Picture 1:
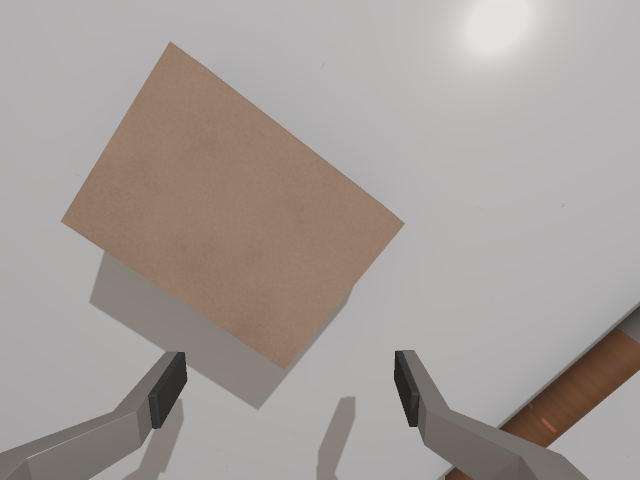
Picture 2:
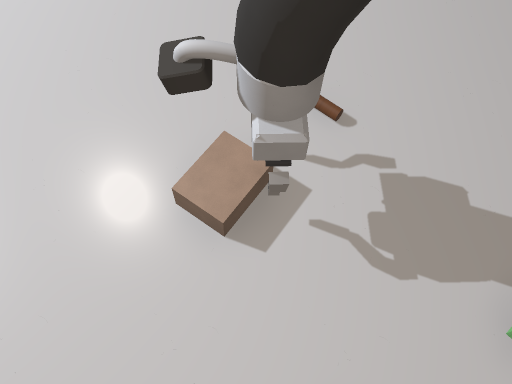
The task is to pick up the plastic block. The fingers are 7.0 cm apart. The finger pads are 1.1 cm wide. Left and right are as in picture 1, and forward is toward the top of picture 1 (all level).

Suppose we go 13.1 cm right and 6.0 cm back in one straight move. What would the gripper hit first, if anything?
Nothing
